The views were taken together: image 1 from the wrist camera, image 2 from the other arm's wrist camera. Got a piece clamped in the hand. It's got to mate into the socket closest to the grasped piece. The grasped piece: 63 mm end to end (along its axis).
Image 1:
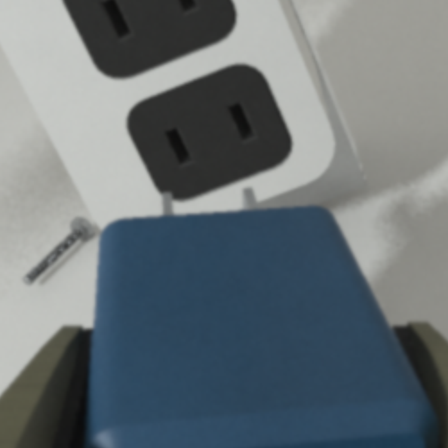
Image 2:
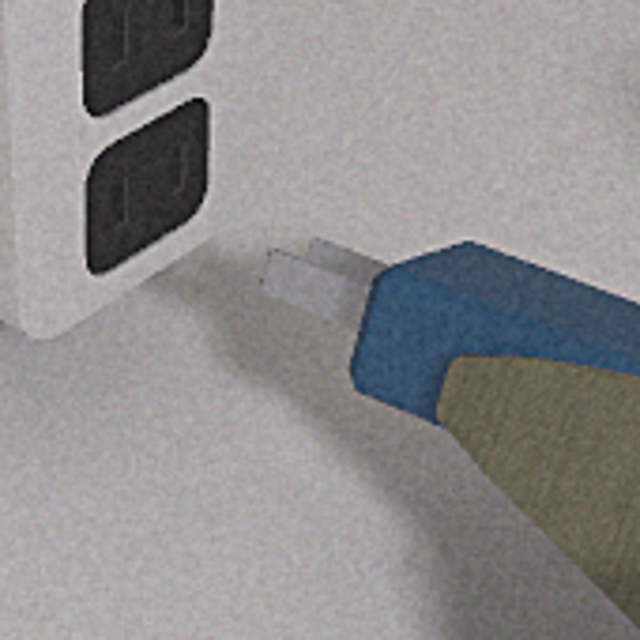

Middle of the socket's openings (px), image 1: [209, 134]
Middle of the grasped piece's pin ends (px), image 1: [207, 207]
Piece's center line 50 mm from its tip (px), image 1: [249, 415]
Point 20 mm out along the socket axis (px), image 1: [206, 183]
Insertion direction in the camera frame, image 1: [0.00, -0.34, 0.94]
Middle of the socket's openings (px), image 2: [149, 186]
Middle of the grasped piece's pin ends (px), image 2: [287, 263]
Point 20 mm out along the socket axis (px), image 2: [255, 239]
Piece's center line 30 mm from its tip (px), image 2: [476, 337]
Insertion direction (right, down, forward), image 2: [-0.79, -0.42, 0.45]
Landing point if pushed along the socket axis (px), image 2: [149, 194]
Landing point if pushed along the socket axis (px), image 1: [212, 140]
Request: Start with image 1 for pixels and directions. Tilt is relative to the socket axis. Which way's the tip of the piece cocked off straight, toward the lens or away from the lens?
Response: Away
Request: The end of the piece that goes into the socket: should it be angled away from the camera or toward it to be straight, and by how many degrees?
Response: Toward the camera, 3.2°
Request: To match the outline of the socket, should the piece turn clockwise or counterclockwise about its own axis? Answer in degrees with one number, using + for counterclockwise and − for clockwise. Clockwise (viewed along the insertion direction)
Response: 21.9
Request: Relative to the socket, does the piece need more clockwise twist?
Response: No.
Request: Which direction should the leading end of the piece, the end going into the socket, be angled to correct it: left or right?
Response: right
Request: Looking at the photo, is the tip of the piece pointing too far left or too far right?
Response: It's pointing too far left.
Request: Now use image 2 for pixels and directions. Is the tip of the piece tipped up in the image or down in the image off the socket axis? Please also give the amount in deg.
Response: Down, 4.7°
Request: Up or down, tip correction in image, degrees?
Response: Up 4.7°
